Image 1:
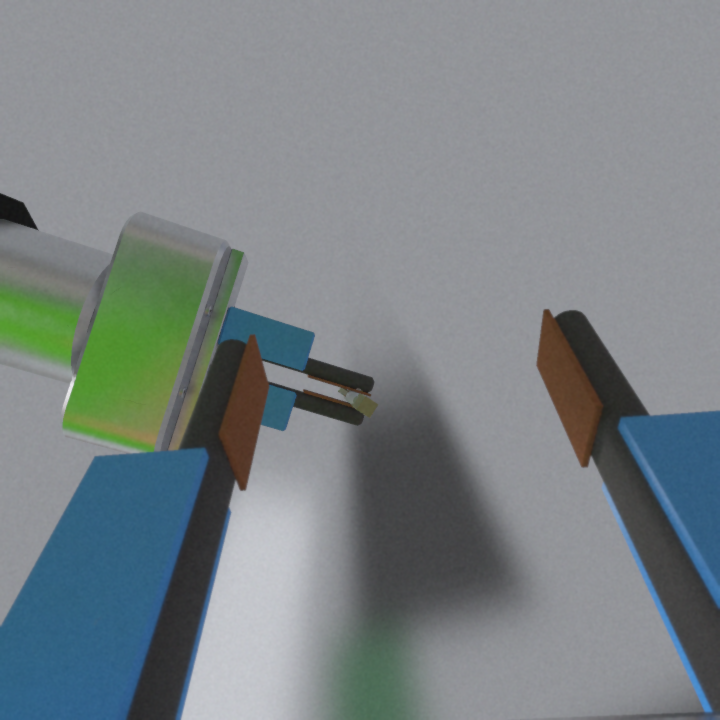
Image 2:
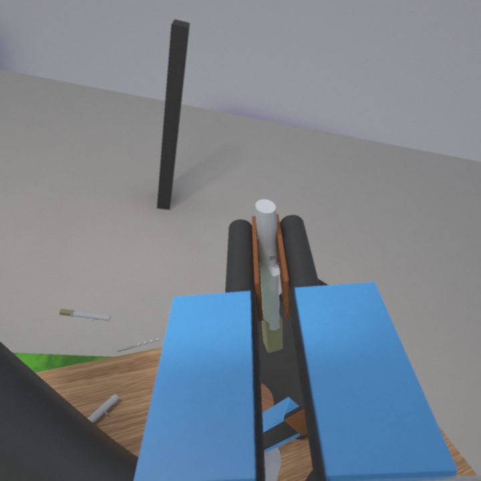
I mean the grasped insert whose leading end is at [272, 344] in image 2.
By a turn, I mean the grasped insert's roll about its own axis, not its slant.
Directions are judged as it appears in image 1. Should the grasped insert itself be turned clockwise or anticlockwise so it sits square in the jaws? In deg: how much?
16.2° anticlockwise

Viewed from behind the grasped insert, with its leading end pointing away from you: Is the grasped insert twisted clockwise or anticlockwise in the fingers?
Anticlockwise

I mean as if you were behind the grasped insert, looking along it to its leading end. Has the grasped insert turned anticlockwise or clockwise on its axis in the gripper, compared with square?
Anticlockwise
